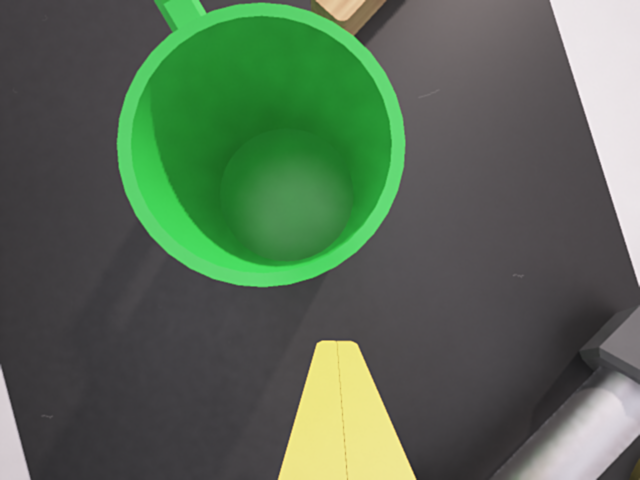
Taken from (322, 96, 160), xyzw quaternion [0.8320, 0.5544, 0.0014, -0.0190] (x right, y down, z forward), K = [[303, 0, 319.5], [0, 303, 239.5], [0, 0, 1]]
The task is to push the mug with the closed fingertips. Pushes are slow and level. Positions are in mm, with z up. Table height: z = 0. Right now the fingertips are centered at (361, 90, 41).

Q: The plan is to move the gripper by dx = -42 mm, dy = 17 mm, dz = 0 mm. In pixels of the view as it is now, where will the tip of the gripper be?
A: (335, 228)

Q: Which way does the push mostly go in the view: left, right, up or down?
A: up

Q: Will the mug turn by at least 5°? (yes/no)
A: yes

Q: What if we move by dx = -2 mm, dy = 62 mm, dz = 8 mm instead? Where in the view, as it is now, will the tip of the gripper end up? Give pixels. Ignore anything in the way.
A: (490, 281)

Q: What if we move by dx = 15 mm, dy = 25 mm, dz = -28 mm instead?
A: (391, 335)
